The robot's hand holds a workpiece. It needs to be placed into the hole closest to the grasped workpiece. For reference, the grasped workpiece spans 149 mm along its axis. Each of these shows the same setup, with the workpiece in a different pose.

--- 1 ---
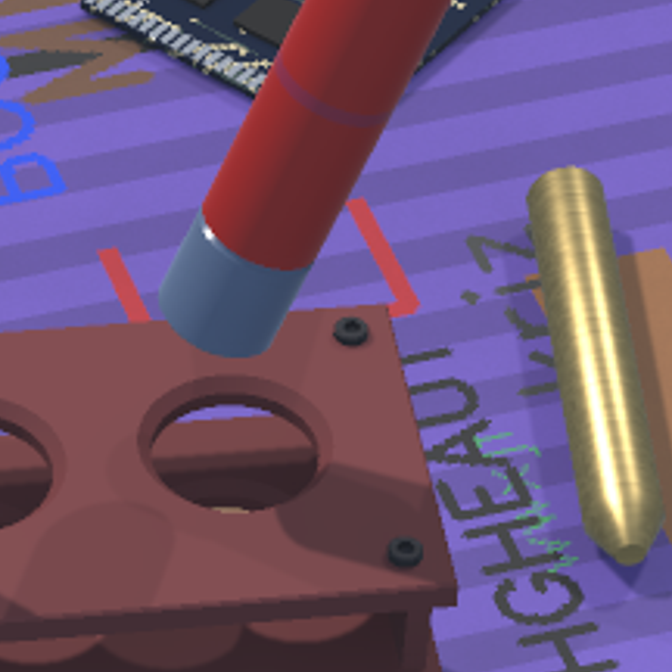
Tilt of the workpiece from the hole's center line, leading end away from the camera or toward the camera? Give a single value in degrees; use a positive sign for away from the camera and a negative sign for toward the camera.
-5.8
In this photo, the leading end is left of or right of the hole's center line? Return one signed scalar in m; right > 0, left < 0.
-0.004
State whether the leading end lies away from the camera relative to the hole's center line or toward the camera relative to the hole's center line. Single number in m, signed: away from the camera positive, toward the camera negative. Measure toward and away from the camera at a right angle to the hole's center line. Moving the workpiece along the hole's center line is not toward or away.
-0.002

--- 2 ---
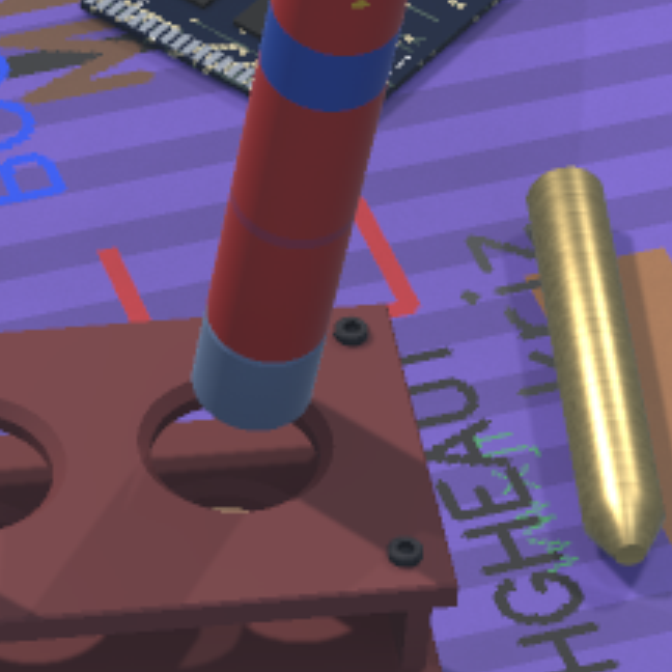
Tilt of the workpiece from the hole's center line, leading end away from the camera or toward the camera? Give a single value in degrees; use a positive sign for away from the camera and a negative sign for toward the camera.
+9.6
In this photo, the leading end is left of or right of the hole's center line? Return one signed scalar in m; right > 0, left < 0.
+0.001
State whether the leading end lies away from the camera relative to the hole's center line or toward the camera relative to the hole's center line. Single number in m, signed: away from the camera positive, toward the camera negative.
+0.005
